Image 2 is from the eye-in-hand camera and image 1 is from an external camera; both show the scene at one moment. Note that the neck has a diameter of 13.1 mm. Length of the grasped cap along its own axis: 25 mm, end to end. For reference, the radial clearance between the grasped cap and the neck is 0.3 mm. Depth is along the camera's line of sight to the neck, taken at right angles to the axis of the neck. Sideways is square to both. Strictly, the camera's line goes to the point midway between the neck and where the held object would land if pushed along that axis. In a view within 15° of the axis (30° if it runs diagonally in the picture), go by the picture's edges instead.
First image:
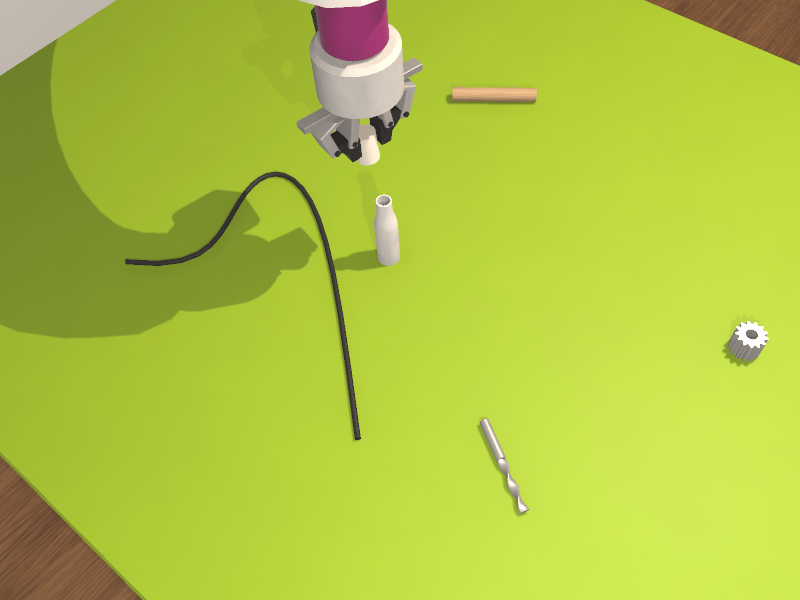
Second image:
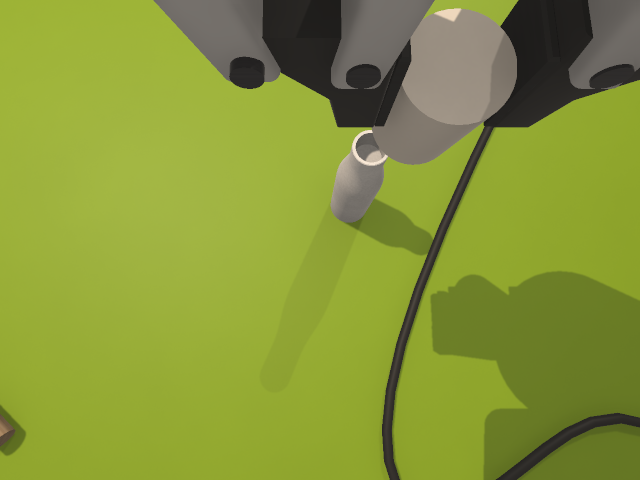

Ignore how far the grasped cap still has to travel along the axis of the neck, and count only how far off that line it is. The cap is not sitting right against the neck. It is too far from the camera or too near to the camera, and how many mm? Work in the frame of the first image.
Too far from the camera, by 9.5 mm.
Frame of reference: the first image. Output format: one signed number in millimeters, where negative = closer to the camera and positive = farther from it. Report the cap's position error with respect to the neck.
9.5
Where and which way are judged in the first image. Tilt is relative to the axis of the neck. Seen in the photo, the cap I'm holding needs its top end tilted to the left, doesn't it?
No
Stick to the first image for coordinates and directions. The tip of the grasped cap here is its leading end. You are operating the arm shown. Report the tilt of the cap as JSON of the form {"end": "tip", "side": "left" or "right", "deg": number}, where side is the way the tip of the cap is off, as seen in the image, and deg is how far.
{"end": "tip", "side": "right", "deg": 4}
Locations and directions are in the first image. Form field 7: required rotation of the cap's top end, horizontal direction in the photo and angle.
Right, 4°
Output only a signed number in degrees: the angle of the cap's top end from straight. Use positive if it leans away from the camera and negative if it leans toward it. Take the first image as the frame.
6
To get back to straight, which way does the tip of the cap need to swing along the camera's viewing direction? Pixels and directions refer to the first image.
Away from the camera
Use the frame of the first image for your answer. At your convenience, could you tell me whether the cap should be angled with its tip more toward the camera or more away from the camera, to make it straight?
Away
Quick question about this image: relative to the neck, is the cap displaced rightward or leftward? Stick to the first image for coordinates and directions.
It's displaced leftward.
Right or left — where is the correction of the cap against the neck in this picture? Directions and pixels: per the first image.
Right
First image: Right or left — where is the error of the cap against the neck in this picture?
Left
